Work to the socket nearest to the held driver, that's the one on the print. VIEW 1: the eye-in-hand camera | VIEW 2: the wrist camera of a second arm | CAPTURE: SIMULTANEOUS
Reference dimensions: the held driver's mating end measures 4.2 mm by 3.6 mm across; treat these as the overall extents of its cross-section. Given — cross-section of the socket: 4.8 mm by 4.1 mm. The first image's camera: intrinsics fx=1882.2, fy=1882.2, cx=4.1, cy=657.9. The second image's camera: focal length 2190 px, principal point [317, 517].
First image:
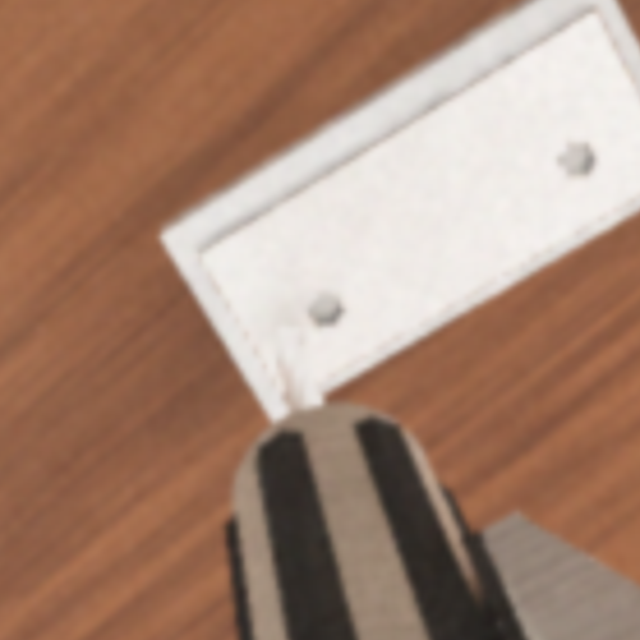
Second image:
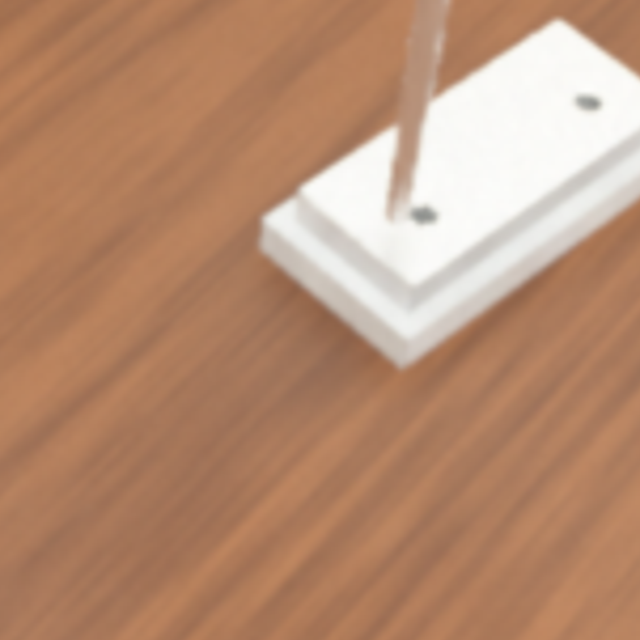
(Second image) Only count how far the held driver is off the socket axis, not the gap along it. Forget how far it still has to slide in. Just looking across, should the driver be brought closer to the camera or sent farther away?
farther away

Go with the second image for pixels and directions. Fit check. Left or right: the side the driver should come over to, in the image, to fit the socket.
Right

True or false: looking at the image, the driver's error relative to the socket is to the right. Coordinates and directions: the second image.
False
